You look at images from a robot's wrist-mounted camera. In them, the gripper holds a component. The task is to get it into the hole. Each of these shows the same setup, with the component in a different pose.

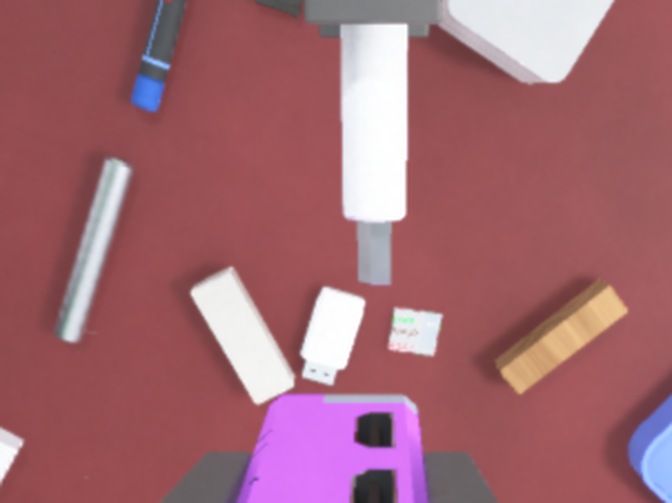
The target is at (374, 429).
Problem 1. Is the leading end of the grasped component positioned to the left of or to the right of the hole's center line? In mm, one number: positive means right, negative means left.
0.0
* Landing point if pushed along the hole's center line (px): (374, 429)

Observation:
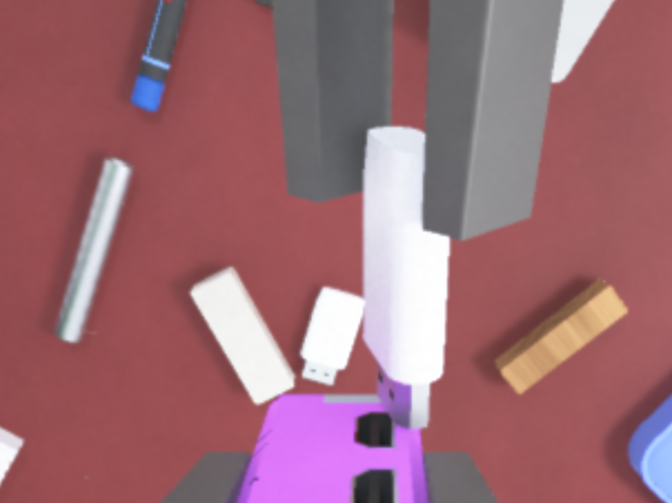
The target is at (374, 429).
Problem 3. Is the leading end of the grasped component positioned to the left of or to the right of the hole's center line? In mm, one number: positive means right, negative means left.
3.8
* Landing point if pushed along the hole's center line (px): (399, 418)

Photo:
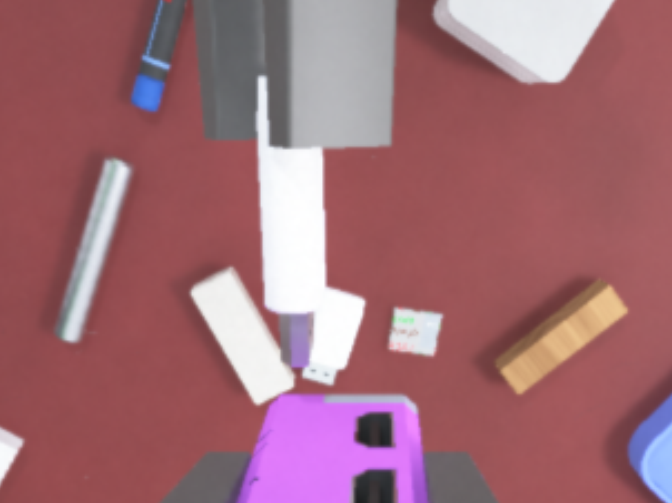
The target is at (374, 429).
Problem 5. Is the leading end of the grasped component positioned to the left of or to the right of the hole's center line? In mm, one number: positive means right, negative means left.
-11.7
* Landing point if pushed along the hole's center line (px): (299, 408)

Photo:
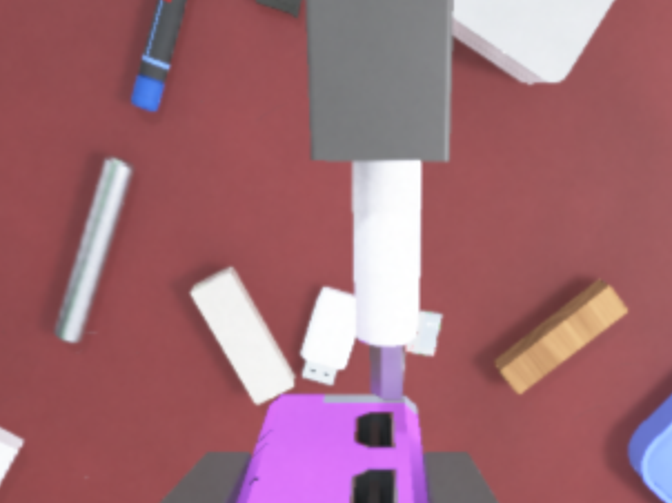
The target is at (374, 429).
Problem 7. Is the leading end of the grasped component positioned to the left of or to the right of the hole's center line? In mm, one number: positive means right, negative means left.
2.0
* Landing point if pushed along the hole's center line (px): (387, 437)

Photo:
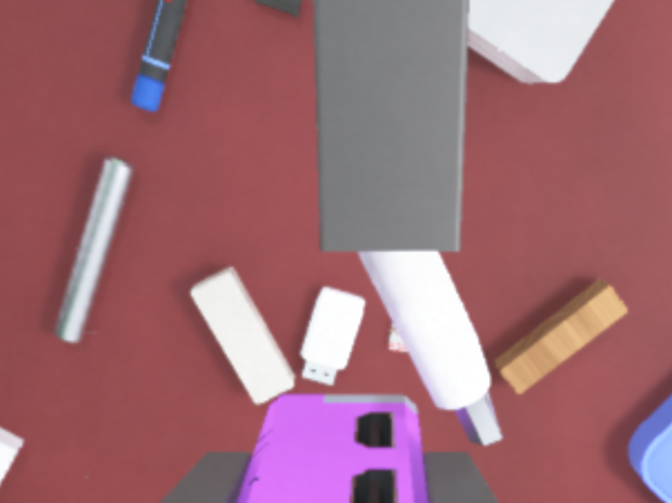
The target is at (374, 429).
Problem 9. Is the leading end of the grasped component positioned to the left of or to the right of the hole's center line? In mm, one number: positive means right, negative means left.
15.8
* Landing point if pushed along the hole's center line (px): (479, 439)

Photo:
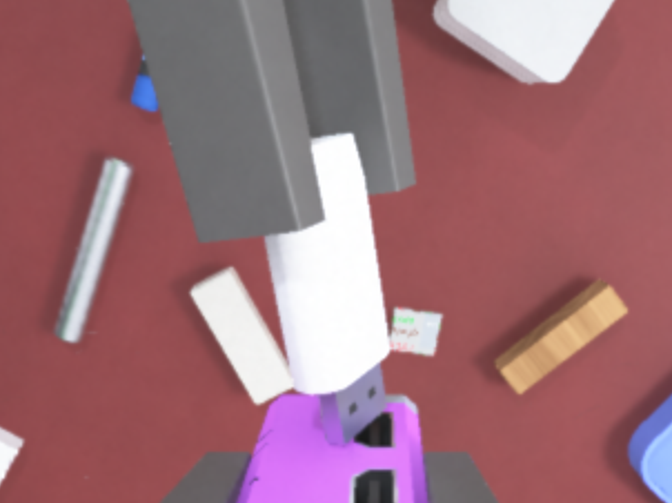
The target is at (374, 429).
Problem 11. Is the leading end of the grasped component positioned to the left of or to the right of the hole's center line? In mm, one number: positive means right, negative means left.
-3.2
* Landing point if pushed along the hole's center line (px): (353, 432)

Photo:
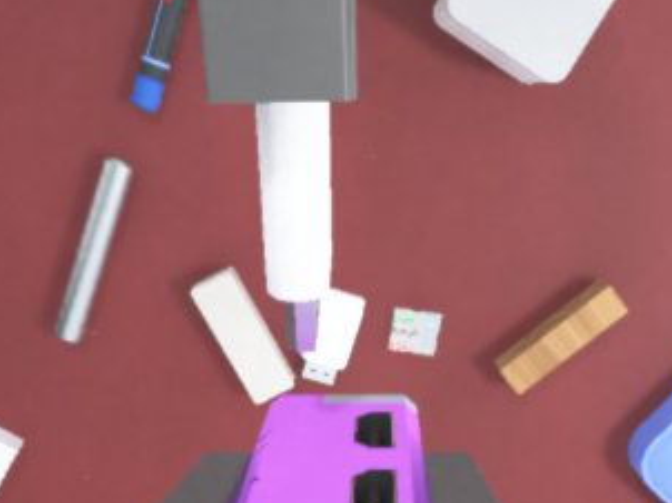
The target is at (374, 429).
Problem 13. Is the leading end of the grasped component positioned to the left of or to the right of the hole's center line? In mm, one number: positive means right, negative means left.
-10.4
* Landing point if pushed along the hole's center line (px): (306, 430)

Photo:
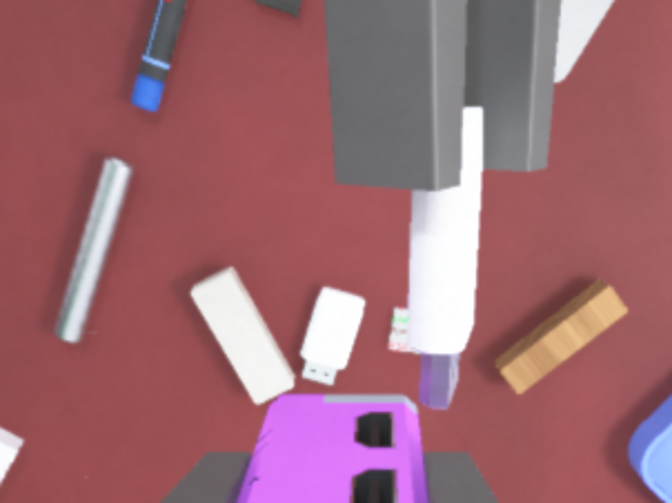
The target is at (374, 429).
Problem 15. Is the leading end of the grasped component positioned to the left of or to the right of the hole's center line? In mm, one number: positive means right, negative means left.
9.6
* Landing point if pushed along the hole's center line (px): (437, 425)
